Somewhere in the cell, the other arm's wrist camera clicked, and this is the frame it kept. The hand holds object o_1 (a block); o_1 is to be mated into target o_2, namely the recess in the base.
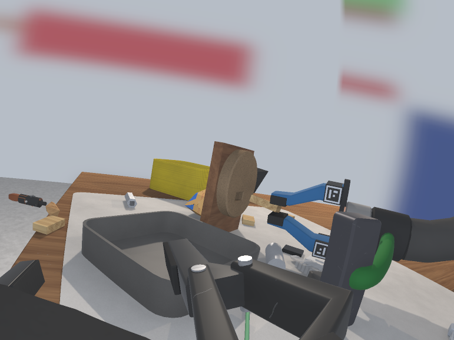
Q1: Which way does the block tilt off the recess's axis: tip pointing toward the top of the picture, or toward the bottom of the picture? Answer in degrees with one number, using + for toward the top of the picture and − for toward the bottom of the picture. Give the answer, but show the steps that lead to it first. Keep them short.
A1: Tip at [253, 198]
30 mm back along its center line: [277, 208]
If it were straight, that would be at [278, 205]
The difference has a component of 2.9 px toward the bottom of the picture
At about 0.95 px/mm, that's 2.9 / 0.95 = 3.1 mm
Its back end leans asin(3.1 / 30) = 6° that way, so its tip points toward the top of the picture
Answer: +6
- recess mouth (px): [239, 196]
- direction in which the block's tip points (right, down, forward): [-0.75, -0.37, 0.55]
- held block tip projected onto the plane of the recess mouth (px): [239, 194]
